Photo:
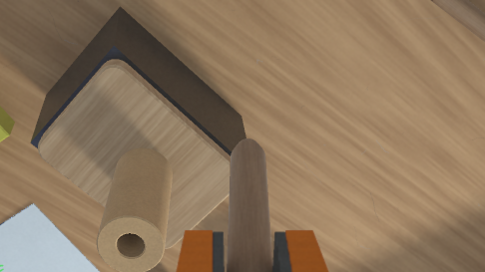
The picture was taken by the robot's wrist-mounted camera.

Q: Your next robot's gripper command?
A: Move the held dowel 26.5 mm to the left and 44.5 mm further from the camera. Then push it straight in.
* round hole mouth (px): (130,246)
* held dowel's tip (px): (247,149)
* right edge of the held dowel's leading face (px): (259,150)
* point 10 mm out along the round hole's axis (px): (126,265)
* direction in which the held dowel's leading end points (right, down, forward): [0.03, -0.58, 0.82]
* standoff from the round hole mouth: 28.2 mm
